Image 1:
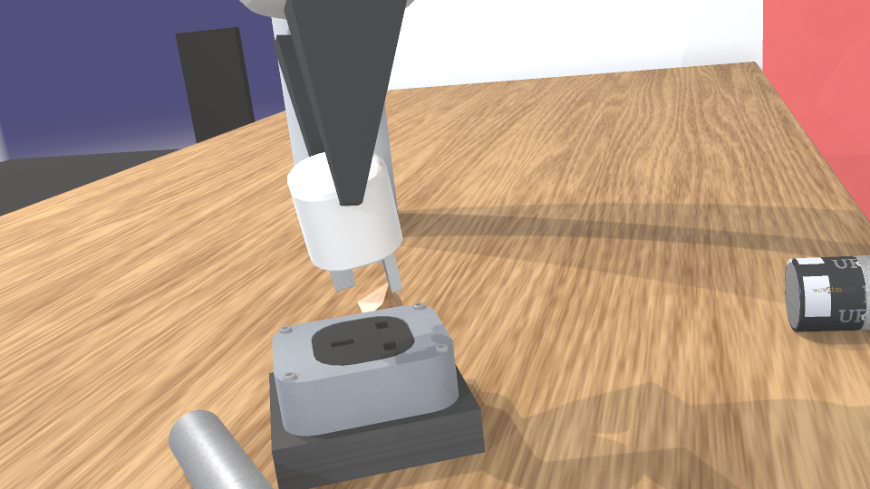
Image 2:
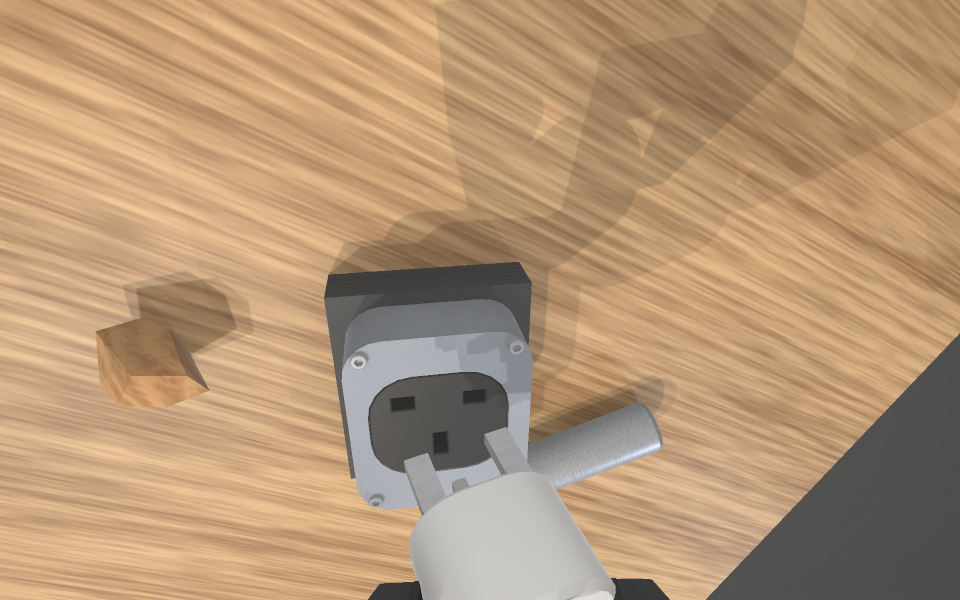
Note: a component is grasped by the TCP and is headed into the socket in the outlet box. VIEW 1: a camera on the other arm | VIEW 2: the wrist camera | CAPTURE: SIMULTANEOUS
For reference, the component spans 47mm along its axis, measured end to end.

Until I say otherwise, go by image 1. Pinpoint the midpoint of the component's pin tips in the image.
(364, 280)

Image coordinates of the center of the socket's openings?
(362, 339)

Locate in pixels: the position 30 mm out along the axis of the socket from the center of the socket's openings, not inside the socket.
(351, 266)

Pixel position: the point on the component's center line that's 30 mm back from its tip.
(346, 212)

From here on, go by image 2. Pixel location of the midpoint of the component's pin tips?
(457, 470)

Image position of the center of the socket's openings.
(440, 424)

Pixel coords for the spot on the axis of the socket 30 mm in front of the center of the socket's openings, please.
(452, 498)

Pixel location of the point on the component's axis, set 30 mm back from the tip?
(503, 570)

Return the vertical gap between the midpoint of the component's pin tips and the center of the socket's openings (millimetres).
24.1 mm

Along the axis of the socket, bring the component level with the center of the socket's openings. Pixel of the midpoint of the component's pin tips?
(447, 414)

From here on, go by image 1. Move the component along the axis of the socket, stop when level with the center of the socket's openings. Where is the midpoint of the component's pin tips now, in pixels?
(372, 339)

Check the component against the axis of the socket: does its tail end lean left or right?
Left

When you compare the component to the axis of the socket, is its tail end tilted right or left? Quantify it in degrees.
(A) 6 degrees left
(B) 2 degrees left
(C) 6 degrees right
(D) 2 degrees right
A

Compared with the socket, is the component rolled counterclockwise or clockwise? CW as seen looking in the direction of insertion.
Counterclockwise

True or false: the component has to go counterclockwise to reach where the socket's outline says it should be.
False.

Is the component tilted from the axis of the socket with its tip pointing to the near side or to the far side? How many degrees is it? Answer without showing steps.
Far side, 13 degrees

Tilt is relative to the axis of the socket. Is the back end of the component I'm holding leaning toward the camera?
Yes.

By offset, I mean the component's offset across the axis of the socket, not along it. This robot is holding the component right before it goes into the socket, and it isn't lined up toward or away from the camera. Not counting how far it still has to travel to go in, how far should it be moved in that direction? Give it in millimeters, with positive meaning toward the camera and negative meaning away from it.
-2.0 mm

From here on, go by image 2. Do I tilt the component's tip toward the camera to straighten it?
No.

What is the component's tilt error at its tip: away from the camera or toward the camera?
The tip is off by 8° toward the camera.
